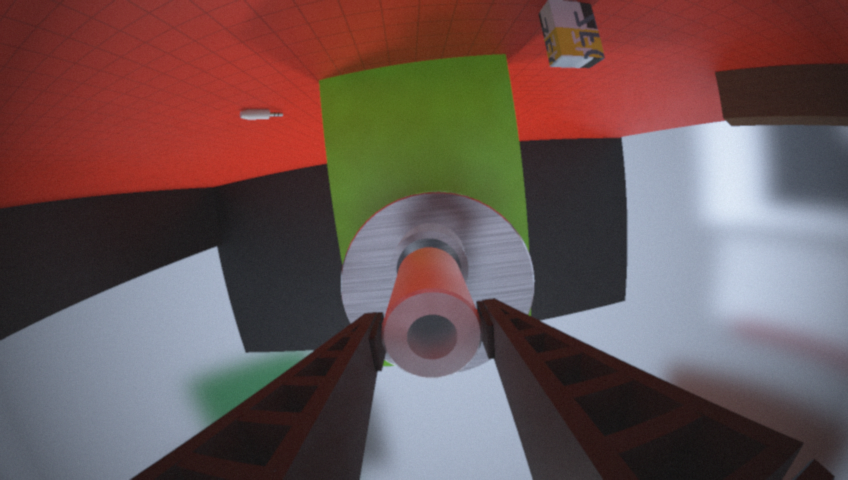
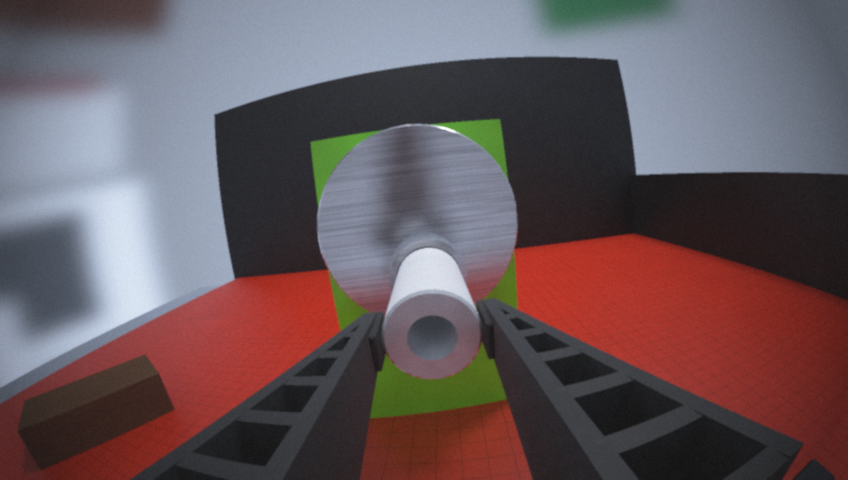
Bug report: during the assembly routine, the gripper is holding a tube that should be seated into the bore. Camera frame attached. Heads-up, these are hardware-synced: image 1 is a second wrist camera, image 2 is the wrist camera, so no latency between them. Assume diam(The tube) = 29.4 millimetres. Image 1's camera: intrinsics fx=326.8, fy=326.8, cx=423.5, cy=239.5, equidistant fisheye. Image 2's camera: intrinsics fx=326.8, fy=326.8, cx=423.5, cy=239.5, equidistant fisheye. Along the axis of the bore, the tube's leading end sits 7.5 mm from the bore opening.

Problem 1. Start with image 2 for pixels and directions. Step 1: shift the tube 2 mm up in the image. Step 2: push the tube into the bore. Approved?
Not yet. That move goes the wrong way. Swing the tube's back end 3 degrees right, pivoting on its tip. Move the tube 2 mm down in the image. Then push it straight in.

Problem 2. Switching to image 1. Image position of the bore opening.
[428, 270]

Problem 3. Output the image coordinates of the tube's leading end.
[429, 278]

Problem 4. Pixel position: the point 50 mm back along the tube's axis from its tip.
[431, 321]

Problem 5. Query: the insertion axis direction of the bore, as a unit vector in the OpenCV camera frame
[0.05, -0.18, 0.98]

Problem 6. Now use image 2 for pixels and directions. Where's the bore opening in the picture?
[428, 278]

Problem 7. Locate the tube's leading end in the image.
[429, 279]

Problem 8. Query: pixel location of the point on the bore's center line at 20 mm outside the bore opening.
[431, 290]

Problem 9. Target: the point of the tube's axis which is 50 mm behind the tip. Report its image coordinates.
[431, 322]

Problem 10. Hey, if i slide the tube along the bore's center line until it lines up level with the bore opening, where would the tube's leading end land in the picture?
[428, 275]

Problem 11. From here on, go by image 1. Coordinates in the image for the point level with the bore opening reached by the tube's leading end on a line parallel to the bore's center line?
[429, 273]

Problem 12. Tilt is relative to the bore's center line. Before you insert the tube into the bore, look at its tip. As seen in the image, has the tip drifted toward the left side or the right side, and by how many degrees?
The left side, 3 degrees

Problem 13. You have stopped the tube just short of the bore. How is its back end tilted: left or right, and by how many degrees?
Right, 3°
